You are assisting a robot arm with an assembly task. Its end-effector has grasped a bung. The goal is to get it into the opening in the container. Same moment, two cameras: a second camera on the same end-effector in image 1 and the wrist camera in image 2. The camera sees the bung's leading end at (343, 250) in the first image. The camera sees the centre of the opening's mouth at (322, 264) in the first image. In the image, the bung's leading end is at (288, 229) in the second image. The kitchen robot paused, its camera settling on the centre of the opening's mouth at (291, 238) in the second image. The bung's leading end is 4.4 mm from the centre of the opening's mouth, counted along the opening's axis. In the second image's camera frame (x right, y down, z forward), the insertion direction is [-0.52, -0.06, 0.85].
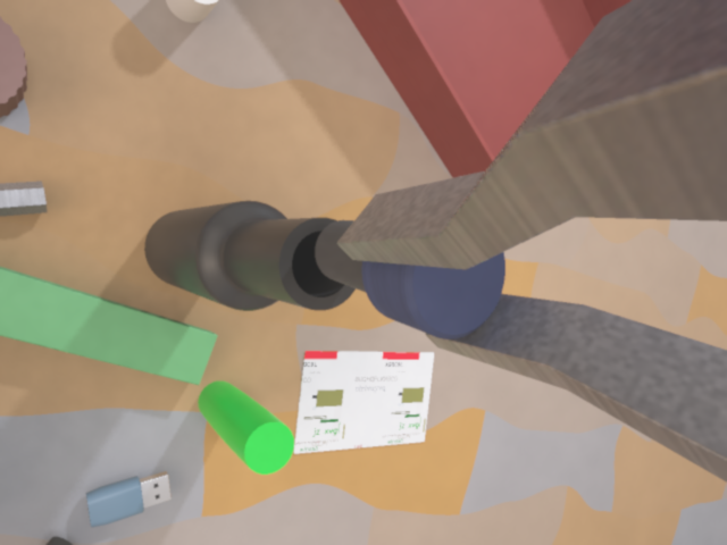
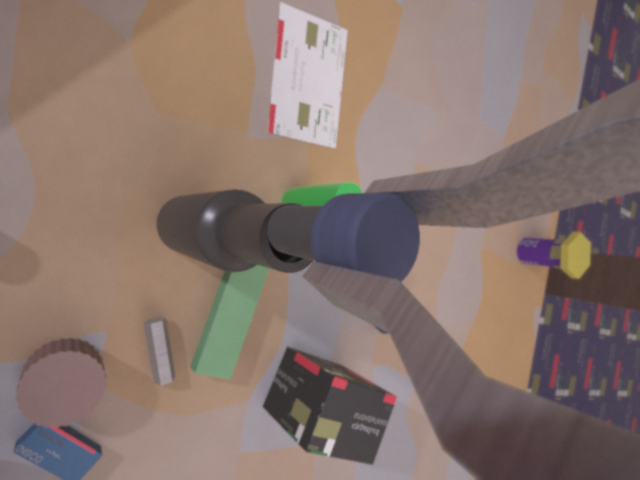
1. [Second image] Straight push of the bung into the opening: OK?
No. Swing the bung's back end 4 degrees closer to the camera, pivoting on its tip. Move the bung 3 mm down in the image and 4 mm farther from the camera. Then slide it straight in.
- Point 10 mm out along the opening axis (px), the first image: (343, 266)
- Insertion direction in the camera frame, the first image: [-0.52, -0.06, 0.85]
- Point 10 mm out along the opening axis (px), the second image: (307, 240)
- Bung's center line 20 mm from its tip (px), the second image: (327, 234)
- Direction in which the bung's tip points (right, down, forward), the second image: [-0.58, -0.09, 0.81]
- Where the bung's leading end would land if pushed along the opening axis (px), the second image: (282, 228)
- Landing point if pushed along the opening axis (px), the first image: (334, 250)
